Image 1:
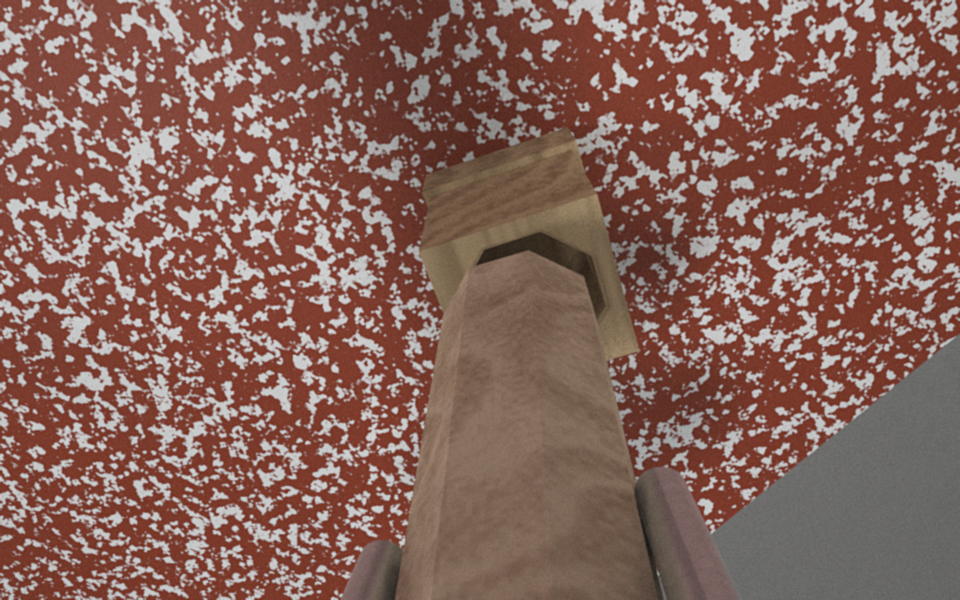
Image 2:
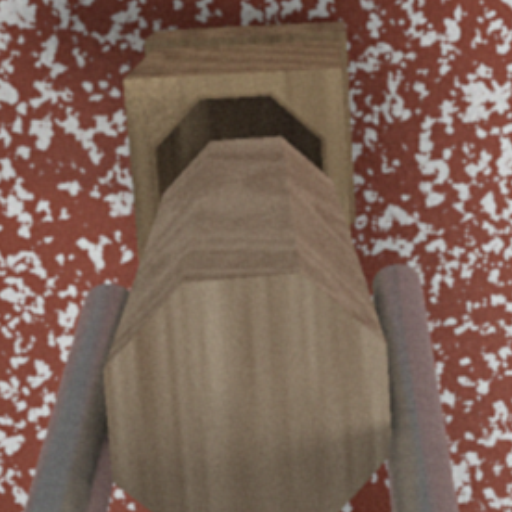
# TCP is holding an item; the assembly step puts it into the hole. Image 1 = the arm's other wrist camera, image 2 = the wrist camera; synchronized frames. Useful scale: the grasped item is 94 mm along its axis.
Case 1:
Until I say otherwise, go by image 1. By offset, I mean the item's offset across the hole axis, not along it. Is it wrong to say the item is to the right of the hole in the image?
Yes
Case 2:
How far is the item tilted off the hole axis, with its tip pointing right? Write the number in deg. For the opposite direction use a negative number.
+3
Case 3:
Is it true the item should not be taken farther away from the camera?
No
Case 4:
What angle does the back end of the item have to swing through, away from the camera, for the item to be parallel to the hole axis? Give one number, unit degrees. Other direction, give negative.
-3
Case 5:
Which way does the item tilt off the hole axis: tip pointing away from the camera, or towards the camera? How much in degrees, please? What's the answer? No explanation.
3° towards
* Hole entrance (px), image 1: (533, 303)
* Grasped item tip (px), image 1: (520, 321)
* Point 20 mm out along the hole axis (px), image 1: (540, 344)
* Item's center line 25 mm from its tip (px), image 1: (523, 391)
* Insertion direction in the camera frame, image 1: [0.00, -0.43, 0.90]
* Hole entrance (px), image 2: (240, 179)
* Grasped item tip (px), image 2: (251, 220)
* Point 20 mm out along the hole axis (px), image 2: (233, 205)
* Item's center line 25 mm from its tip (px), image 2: (251, 254)
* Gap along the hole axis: 16 mm
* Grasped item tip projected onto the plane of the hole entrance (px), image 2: (255, 199)
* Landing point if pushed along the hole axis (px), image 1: (516, 290)
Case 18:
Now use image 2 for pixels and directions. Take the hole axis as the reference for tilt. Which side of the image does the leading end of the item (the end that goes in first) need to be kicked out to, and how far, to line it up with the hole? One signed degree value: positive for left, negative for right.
-3°
